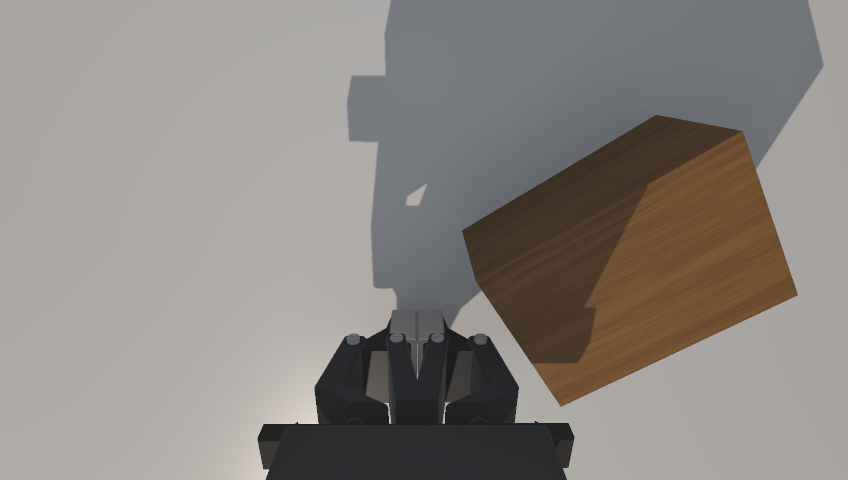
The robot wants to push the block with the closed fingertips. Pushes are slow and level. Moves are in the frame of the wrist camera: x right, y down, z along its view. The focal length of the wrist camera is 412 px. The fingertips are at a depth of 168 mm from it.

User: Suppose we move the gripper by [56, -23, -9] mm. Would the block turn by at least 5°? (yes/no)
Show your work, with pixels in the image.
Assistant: The push goes from [417, 336] to [559, 282].
In the image, it goes mostly right.
The center of mass is at [609, 258]. Projected to the push's height, it's at [590, 240].
The push's line passes below the center of mass.
Pushing right, below the center of mass, turns it counterclockwise.
Answer: yes
